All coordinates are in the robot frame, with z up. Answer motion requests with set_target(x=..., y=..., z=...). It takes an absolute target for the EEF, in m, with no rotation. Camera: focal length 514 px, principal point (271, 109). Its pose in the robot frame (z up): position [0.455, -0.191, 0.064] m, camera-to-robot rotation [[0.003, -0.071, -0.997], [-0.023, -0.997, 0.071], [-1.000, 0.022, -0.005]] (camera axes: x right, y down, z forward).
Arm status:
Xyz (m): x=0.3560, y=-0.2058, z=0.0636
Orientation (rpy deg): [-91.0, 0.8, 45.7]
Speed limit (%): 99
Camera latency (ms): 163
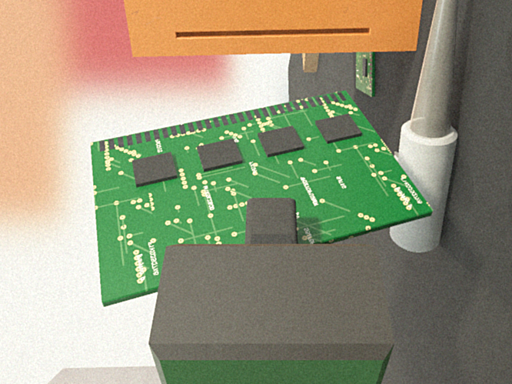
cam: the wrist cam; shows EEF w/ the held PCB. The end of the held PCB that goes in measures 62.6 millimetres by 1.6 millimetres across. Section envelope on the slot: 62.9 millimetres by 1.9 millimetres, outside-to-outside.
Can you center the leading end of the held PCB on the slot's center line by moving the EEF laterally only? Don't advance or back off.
set_target(x=0.3570, y=-0.2042, z=0.0512)
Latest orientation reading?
[-91.0, 0.8, 45.7]
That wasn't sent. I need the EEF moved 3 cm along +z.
set_target(x=0.3560, y=-0.2058, z=0.0936)
